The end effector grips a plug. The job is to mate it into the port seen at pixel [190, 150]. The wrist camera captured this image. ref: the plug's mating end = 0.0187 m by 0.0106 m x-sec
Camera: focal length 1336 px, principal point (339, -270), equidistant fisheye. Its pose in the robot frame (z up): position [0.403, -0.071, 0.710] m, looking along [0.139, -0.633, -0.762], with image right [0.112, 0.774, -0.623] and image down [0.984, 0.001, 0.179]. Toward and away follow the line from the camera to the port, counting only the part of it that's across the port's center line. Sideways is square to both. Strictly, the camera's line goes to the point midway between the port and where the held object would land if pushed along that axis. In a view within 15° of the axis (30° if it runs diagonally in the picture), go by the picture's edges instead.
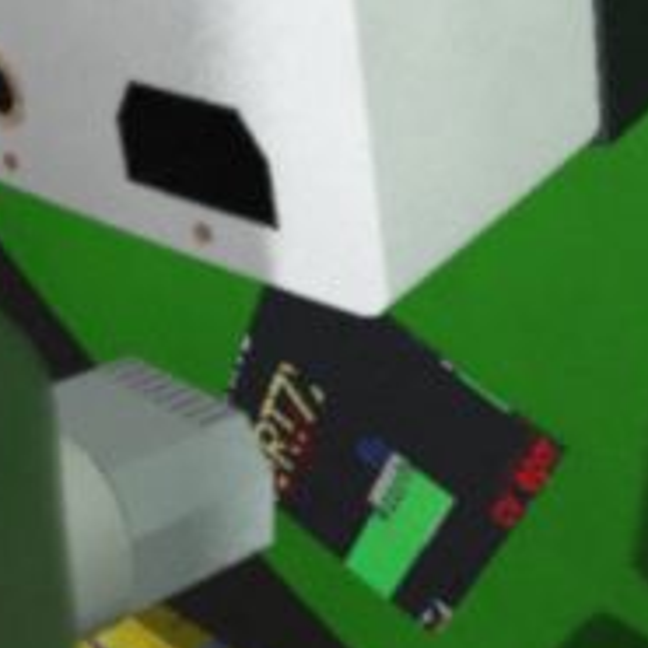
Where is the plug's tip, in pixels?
(190, 439)

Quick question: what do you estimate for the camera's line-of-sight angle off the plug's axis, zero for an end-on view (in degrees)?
56

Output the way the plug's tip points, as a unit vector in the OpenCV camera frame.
[0.68, 0.00, 0.73]

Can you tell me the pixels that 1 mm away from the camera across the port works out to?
6.8

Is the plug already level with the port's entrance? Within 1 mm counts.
no

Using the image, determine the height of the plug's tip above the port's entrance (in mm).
16.9

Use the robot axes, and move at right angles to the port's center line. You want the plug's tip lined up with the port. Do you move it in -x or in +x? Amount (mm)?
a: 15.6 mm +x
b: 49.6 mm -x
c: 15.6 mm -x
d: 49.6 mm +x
c

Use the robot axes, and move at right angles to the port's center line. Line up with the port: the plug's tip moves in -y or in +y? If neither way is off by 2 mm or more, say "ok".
-y

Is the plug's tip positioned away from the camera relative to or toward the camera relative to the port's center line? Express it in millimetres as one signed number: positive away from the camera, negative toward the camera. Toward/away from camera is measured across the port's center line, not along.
-0.9

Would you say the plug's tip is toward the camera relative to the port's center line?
yes

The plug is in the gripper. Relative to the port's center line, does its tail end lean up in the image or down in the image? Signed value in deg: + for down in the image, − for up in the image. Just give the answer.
-10

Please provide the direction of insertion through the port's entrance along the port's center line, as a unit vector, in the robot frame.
[0.00, 0.00, -1.00]

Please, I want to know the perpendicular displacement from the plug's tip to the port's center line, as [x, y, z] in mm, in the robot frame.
[-15.6, -13.3, 0.0]

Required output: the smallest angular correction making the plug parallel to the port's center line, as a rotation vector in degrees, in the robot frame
[-4, 10, 0]
